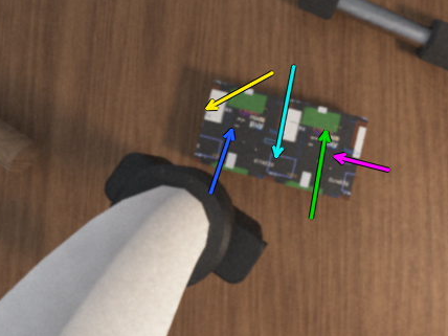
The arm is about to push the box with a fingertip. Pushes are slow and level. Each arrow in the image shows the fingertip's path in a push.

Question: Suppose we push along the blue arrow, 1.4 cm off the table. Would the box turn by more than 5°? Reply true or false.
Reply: true

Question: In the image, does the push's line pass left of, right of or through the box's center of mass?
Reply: Left of it

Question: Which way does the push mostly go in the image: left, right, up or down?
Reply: up
